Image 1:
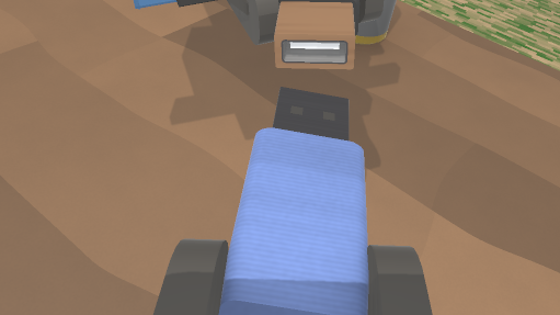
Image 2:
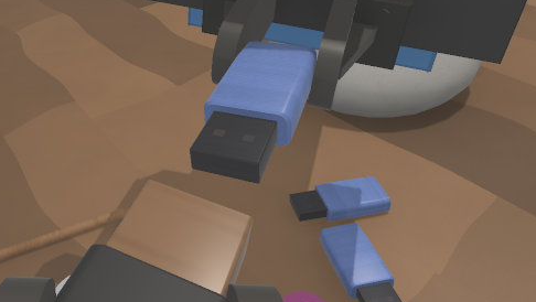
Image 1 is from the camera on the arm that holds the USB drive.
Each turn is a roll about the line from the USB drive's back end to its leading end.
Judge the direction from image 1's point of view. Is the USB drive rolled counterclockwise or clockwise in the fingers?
Clockwise

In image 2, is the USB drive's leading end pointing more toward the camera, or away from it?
Toward

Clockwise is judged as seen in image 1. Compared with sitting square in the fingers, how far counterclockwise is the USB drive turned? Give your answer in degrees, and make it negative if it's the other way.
-8

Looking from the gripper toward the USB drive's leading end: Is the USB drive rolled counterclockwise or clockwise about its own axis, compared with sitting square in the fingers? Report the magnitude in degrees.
8° clockwise
